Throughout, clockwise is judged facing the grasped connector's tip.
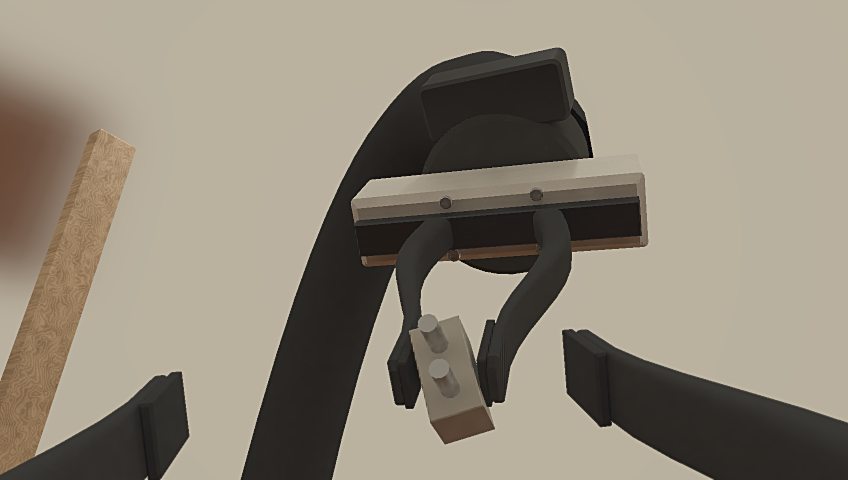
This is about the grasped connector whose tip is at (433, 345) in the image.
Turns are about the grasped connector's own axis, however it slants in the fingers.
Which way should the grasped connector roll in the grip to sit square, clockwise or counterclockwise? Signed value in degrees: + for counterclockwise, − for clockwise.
-16
